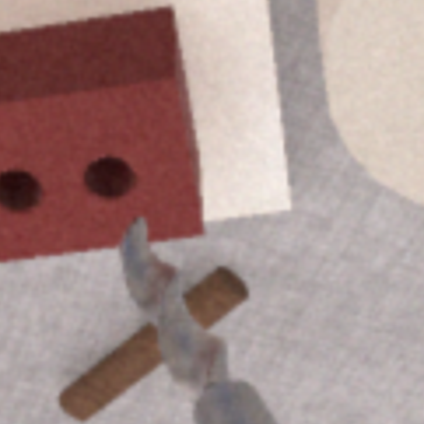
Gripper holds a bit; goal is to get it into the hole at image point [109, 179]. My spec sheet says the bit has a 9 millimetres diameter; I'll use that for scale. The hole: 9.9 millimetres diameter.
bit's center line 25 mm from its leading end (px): (171, 309)
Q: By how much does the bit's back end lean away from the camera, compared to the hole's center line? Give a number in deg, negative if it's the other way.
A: -15.8
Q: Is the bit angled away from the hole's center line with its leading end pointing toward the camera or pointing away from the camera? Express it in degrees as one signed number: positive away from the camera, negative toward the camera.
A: 15.8
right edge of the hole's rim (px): (134, 180)
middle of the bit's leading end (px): (133, 240)
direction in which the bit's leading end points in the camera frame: [-0.24, -0.39, 0.89]
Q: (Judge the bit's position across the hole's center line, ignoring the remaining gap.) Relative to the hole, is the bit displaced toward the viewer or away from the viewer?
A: Toward the viewer
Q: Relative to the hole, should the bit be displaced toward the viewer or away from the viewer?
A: Away from the viewer
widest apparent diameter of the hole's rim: 51 px
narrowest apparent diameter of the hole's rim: 41 px
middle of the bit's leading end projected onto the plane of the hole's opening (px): (135, 147)
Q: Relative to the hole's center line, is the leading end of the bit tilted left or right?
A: left
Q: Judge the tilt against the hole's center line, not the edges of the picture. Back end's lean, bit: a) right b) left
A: a
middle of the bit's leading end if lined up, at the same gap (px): (104, 273)
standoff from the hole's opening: 28 mm
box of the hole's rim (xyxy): [83, 158, 134, 199]
